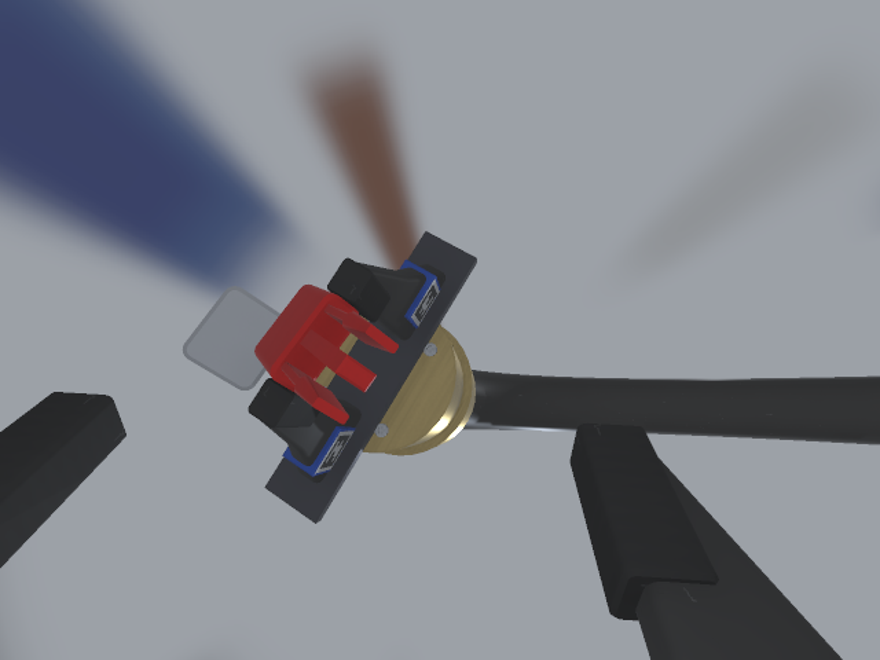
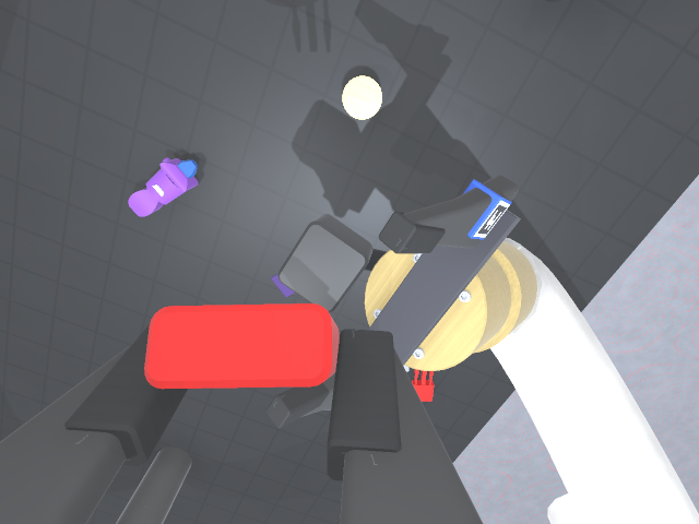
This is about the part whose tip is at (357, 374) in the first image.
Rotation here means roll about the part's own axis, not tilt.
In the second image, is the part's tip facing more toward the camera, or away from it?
away
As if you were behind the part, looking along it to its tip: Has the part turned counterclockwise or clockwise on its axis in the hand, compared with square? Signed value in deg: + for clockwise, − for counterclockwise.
-4
